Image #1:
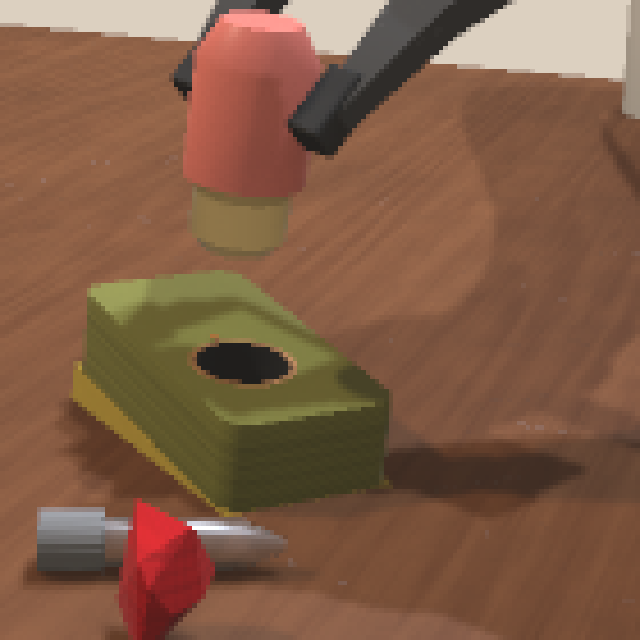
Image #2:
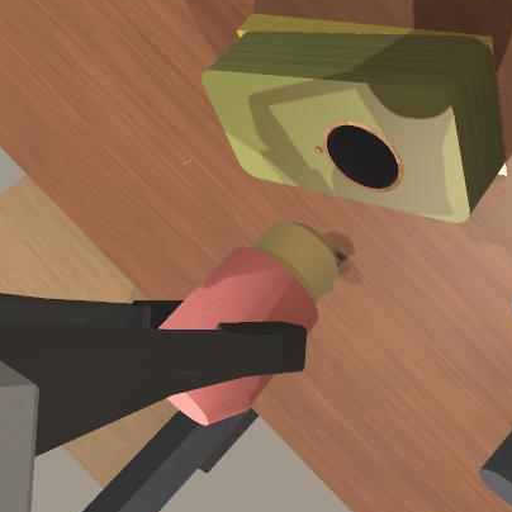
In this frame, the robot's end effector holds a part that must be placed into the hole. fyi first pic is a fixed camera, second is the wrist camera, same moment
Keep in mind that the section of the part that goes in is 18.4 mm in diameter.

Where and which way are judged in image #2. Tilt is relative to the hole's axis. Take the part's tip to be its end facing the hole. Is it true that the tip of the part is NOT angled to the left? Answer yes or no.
yes

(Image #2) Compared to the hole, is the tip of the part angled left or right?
Right.

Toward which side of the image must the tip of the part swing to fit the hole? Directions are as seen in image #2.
Left

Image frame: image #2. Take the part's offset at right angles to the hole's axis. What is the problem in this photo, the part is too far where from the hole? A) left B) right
B

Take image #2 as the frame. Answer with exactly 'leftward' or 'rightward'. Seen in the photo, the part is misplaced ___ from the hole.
rightward

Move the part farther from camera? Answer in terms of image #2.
No

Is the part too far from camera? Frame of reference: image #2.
Yes
